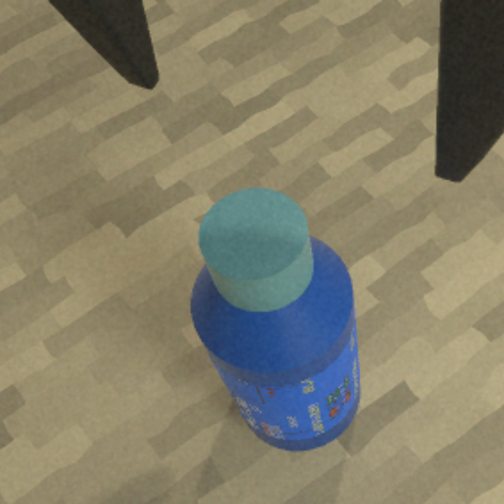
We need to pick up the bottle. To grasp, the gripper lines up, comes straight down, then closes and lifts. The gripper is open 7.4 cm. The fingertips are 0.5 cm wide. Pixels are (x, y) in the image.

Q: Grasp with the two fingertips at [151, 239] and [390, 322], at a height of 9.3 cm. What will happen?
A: It's held firmly, and lifts cleanly.
